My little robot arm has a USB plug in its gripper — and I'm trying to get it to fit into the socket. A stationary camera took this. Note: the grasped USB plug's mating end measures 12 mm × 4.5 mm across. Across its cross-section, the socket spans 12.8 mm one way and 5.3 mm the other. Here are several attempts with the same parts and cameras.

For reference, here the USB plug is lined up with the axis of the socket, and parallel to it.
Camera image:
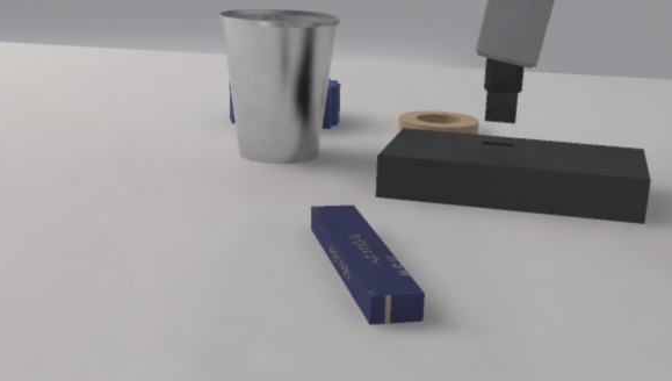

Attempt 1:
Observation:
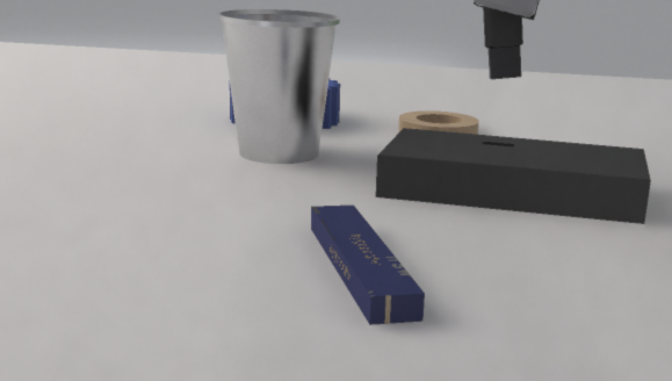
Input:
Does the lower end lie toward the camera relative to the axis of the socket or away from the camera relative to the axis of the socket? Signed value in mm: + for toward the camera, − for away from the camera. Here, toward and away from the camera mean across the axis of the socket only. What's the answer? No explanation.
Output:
-1.7
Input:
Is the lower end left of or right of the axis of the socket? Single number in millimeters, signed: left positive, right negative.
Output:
-0.6
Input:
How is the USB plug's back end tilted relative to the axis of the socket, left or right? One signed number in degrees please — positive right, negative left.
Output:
-8
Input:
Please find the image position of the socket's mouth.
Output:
(498, 144)
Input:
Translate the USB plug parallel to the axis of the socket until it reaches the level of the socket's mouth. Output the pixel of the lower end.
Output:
(499, 143)

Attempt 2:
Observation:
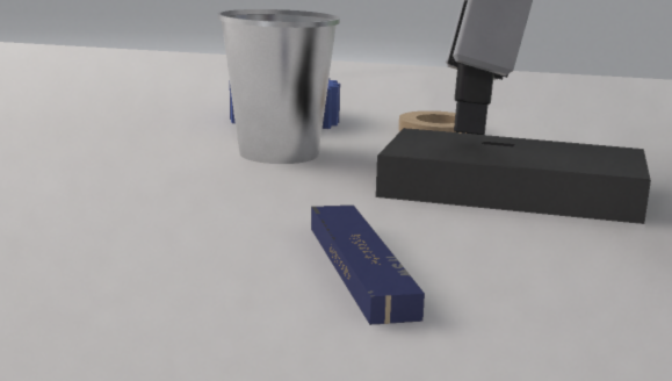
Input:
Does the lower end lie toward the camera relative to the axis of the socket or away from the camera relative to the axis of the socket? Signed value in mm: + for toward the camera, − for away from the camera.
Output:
-1.1
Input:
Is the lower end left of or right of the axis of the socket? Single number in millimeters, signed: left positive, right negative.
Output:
+11.8
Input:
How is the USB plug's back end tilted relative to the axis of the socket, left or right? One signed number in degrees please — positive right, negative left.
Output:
+2
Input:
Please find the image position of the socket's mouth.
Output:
(498, 144)
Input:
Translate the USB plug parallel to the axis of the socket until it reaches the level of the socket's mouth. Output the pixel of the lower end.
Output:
(468, 141)

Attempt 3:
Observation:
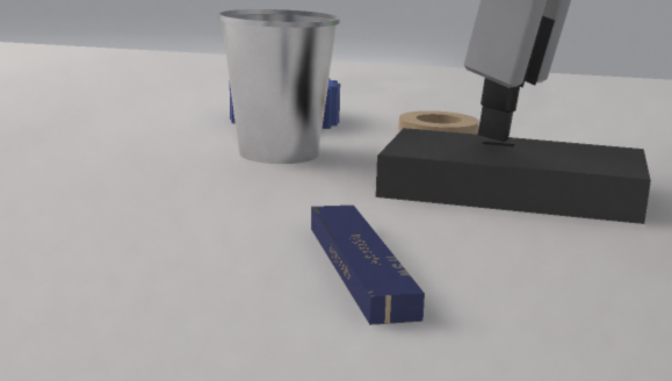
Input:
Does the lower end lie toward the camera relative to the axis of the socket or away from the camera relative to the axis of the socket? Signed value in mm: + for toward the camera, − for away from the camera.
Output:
-3.6
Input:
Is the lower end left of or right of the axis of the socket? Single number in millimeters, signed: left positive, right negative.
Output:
+2.3
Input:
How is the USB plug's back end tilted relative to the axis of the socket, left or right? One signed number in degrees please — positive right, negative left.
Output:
+5
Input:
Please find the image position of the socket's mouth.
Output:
(498, 144)
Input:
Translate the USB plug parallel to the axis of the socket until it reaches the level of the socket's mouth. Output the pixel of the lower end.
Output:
(492, 141)

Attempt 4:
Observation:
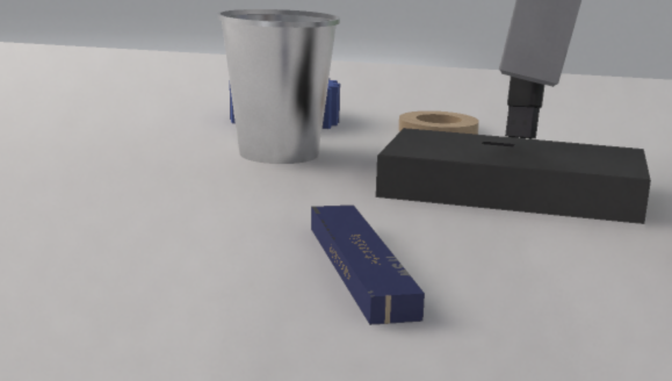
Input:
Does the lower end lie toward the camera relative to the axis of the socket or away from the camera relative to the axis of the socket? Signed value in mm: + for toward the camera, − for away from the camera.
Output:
+0.5
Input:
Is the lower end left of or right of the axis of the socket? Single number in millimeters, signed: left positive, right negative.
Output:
-8.5
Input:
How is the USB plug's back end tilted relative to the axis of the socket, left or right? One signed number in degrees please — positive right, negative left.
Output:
+2
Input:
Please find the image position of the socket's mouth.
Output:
(498, 144)
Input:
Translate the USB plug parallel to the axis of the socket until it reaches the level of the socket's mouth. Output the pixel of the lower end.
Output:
(519, 145)

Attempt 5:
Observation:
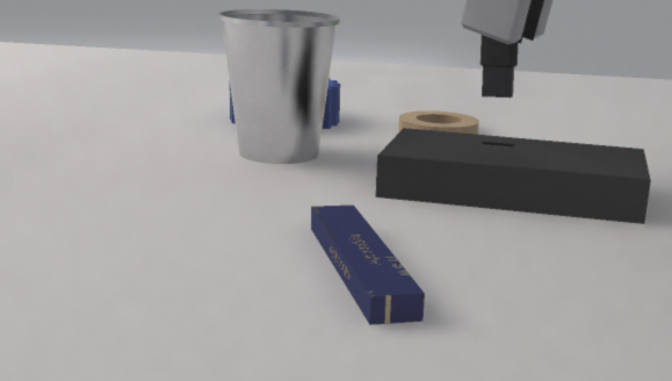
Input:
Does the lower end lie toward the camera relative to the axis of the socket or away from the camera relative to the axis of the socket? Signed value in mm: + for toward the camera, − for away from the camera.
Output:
-8.4
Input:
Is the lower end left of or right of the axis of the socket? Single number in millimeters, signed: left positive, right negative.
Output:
+2.0
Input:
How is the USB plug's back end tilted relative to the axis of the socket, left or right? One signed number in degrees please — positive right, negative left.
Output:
-2
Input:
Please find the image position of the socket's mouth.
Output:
(498, 144)
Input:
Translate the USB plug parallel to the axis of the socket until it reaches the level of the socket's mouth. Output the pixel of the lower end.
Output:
(493, 139)
